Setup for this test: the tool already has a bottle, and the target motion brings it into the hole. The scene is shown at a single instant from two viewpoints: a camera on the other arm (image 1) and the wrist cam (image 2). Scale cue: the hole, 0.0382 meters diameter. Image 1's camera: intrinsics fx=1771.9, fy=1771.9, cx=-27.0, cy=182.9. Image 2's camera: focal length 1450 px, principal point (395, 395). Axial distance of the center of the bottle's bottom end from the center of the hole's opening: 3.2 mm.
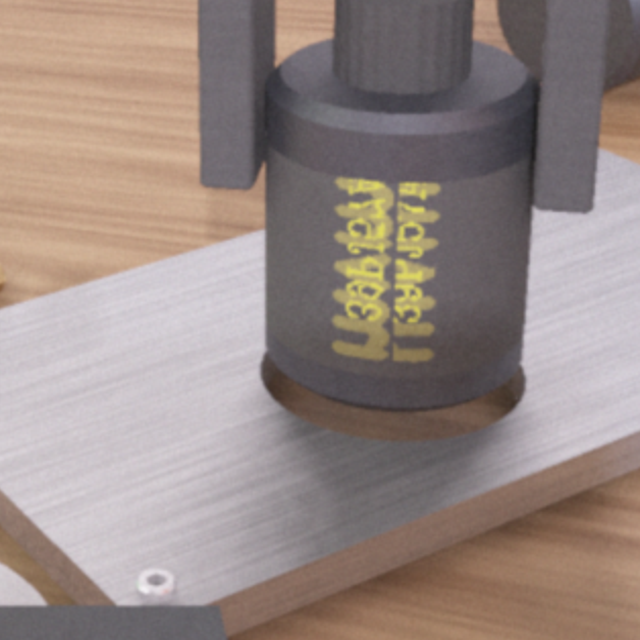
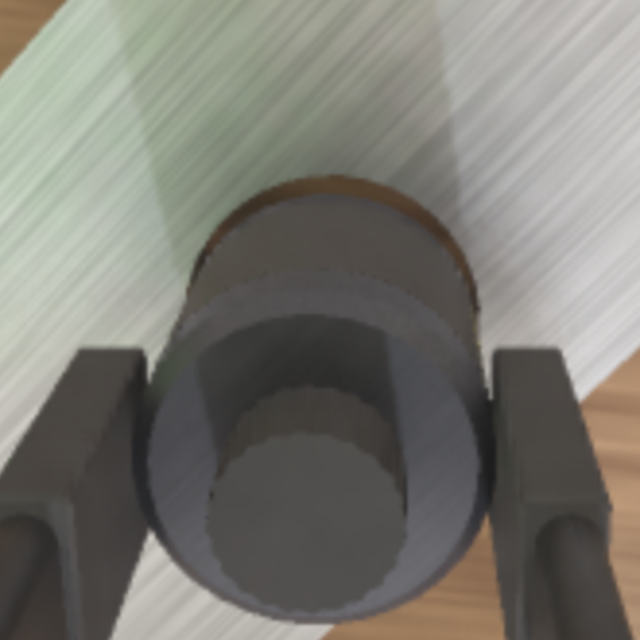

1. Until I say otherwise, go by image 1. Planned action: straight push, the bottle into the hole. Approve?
Yes. It's lined up and straight, so push it straight in.
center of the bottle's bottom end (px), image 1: (391, 354)
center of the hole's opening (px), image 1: (391, 372)
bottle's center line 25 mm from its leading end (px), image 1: (397, 198)
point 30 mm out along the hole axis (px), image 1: (397, 185)
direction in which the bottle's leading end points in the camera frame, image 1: [0.06, 0.91, 0.40]
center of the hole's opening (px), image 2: (332, 321)
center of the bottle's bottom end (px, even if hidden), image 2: (331, 332)
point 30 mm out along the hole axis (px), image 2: (321, 404)
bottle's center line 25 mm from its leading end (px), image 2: (322, 402)
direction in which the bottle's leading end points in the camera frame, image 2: [0.00, -0.35, 0.94]
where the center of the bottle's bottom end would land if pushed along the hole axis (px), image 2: (332, 324)
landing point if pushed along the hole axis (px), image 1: (390, 373)
